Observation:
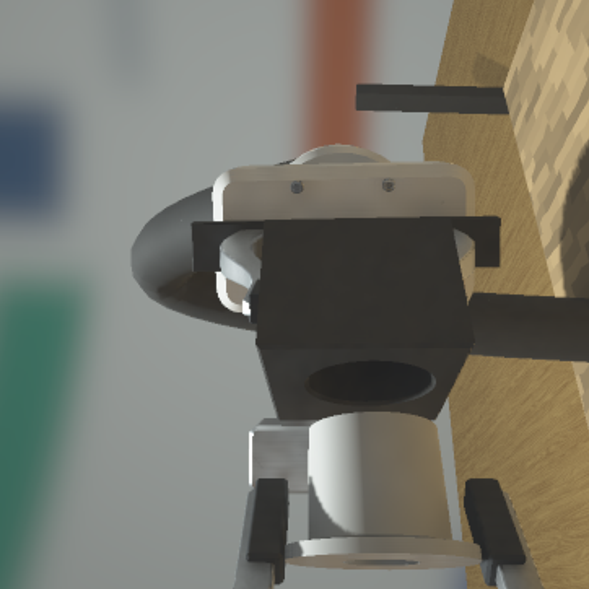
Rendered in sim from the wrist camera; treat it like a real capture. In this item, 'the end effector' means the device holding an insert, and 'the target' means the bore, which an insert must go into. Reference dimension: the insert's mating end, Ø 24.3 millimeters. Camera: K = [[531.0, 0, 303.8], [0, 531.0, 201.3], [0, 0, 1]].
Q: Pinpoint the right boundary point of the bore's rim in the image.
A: (431, 383)

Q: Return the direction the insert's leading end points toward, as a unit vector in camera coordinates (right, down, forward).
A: [0.01, -0.79, 0.62]

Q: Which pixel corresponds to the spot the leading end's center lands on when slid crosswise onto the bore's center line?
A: (372, 431)

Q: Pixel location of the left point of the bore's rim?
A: (308, 387)

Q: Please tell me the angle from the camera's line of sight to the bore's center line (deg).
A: 71

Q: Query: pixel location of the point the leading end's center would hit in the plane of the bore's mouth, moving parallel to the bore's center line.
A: (369, 385)

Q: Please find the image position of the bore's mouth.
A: (369, 385)

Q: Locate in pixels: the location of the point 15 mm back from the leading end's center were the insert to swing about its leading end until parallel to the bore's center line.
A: (378, 522)

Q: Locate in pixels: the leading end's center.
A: (372, 431)

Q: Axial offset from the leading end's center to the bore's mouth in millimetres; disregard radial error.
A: 8.7 mm

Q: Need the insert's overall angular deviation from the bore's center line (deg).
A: 0
